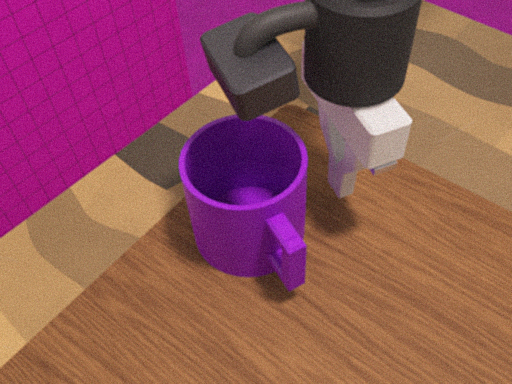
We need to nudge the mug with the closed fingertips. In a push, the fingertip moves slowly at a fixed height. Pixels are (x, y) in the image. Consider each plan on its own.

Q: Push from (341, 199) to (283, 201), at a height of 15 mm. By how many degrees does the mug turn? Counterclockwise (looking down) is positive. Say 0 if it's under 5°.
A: 9

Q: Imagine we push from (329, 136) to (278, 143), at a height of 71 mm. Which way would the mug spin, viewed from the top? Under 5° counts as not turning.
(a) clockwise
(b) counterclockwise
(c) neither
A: b

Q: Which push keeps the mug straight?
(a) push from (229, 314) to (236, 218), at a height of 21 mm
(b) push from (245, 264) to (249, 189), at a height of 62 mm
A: (b)
